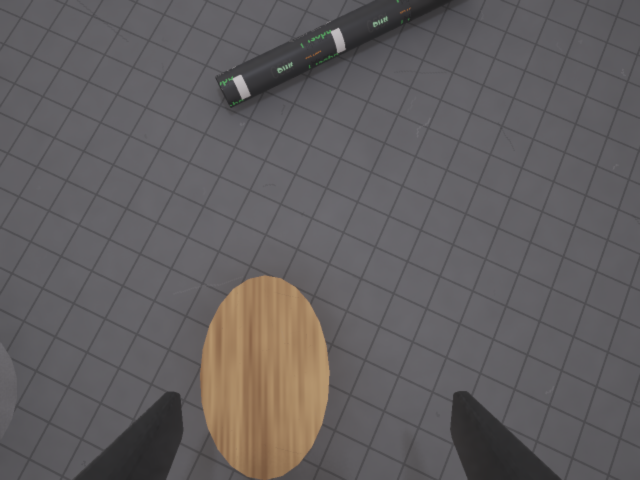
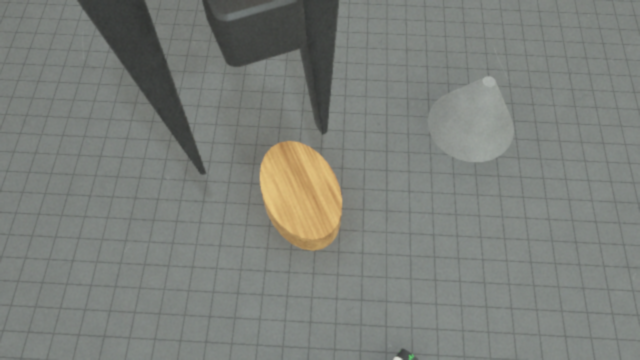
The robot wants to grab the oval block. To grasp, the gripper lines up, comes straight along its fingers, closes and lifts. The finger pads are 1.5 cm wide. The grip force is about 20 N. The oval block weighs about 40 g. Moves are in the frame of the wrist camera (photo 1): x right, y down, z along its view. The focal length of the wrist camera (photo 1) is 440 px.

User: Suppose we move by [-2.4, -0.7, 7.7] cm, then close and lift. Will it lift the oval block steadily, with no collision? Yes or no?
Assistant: Yes

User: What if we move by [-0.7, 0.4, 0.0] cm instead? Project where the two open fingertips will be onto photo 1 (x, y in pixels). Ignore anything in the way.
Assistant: [156, 428] and [425, 427]

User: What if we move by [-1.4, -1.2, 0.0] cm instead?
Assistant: [127, 368] and [397, 368]

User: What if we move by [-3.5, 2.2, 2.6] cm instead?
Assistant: [100, 450] and [320, 449]

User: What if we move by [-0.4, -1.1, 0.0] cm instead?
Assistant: [167, 370] and [437, 369]

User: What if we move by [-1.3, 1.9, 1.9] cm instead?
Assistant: [158, 451] and [390, 450]

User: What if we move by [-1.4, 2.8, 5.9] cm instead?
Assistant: [193, 424] and [371, 423]

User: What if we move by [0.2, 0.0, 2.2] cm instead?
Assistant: [211, 385] and [438, 384]
